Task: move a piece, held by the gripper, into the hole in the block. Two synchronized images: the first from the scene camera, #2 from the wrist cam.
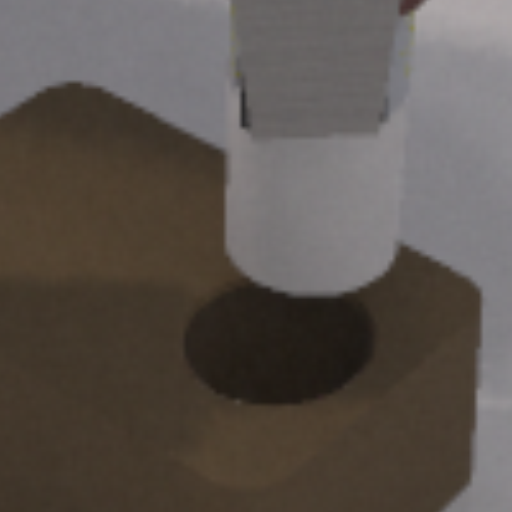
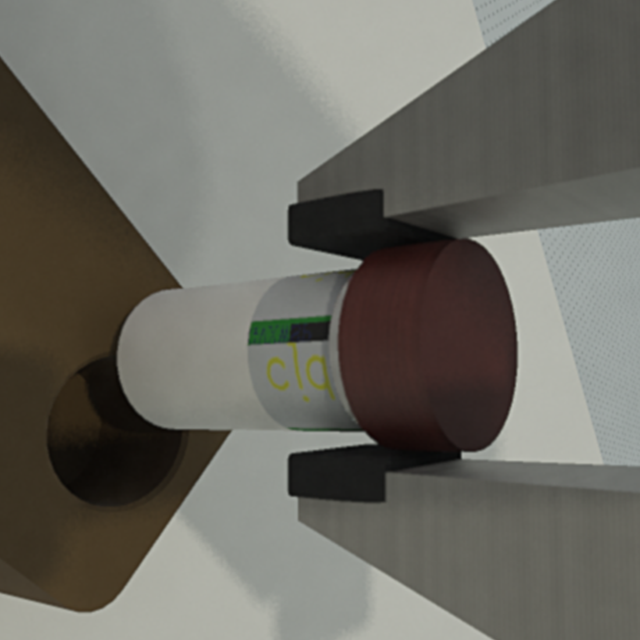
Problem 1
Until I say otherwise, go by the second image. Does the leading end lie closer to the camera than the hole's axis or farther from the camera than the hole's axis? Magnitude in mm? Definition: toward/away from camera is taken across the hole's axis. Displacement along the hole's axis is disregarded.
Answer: Farther, 5 mm

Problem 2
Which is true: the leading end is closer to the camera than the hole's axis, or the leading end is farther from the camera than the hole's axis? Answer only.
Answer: Farther

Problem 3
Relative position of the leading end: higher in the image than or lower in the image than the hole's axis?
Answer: Higher

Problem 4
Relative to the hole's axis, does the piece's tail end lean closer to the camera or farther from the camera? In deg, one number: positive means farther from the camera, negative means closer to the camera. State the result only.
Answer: 2

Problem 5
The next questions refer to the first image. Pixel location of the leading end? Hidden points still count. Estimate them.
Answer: [311, 245]

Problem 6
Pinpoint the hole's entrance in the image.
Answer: [277, 337]

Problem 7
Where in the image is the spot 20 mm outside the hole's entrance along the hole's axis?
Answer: [276, 229]

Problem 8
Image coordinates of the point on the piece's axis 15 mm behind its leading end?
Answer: [315, 164]

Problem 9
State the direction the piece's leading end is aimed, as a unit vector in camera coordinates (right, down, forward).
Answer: [-0.11, 0.80, 0.59]

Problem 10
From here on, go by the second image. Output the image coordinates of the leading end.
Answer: [174, 359]

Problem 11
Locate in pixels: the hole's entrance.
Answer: [123, 430]

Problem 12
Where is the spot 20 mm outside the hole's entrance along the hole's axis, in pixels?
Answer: [200, 432]

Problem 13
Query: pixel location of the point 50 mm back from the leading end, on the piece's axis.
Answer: [407, 347]

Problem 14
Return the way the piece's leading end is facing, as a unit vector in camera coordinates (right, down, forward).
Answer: [-0.87, 0.05, 0.49]

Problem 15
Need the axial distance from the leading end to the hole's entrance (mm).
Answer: 6 mm

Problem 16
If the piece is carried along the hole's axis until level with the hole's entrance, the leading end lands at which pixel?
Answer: [151, 360]

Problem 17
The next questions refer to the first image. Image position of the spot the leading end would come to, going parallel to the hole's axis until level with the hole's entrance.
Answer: [311, 278]

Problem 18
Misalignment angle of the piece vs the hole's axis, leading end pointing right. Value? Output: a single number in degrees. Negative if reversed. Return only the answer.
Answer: -2
